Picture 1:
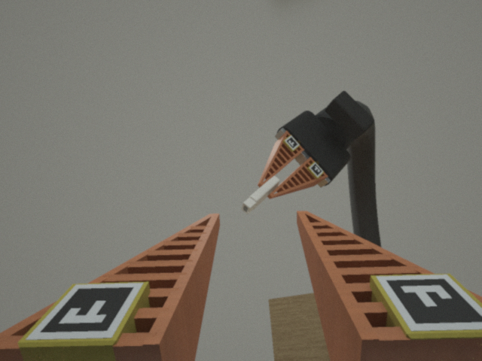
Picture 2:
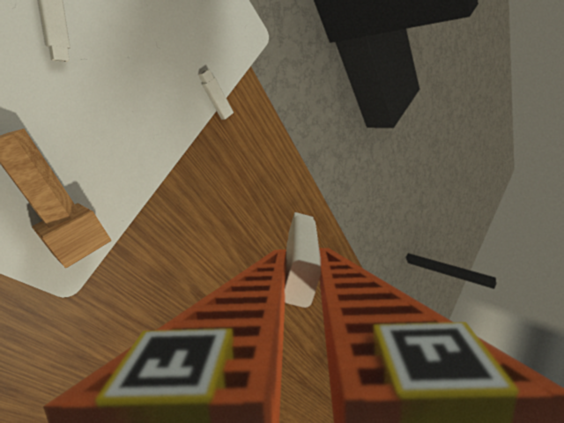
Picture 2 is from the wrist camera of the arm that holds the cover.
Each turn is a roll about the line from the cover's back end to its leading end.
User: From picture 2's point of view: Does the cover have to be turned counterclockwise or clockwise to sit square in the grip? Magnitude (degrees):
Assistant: counterclockwise, 18°
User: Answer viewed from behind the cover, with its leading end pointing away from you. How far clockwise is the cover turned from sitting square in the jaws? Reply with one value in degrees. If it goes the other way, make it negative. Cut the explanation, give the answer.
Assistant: 18
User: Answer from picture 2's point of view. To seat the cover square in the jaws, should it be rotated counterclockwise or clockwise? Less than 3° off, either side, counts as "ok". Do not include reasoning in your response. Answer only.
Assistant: counterclockwise
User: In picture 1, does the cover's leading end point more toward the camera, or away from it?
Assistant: toward
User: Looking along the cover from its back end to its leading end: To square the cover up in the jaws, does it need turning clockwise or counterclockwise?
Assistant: counterclockwise
